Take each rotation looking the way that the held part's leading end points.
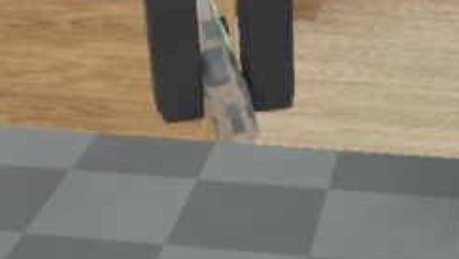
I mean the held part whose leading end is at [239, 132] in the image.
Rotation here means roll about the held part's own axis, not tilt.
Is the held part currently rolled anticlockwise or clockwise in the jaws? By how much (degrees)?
10.3° clockwise

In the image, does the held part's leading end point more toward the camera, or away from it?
toward
